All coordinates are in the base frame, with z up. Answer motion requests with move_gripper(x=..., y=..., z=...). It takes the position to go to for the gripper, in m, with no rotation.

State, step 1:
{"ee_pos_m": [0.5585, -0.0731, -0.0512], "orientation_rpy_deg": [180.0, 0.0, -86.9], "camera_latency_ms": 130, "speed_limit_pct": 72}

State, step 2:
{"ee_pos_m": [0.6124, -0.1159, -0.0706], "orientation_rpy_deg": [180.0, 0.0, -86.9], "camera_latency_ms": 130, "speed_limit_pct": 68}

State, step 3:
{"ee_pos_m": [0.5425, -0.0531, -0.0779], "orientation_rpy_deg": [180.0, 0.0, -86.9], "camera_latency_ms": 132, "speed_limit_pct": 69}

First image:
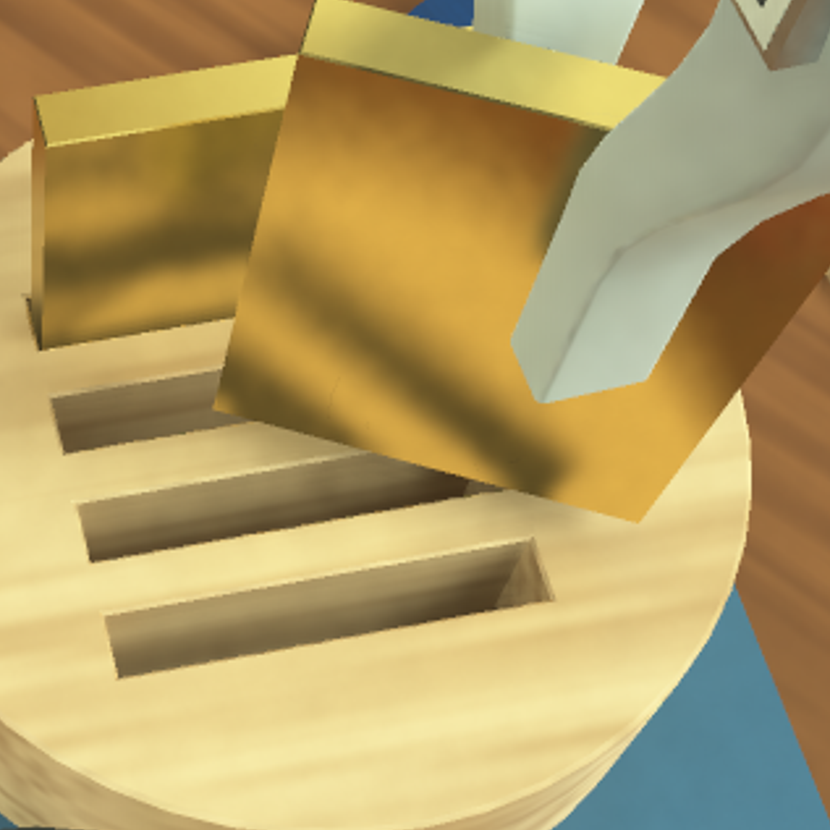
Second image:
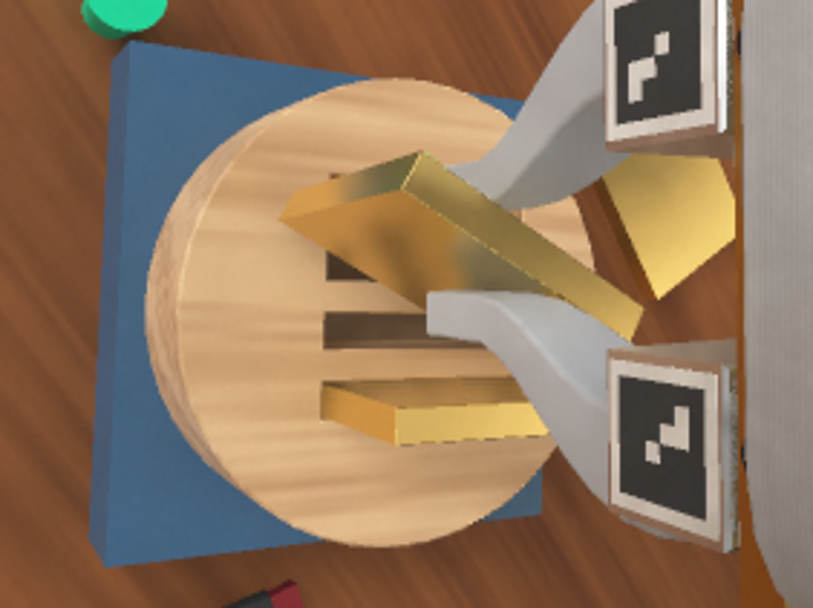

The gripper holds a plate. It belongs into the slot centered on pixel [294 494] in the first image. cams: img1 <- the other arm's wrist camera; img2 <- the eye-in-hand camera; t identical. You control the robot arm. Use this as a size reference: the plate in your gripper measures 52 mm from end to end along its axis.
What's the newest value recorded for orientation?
[180.0, 0.0, -86.9]
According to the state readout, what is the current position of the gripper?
[0.5425, -0.0531, -0.0779]
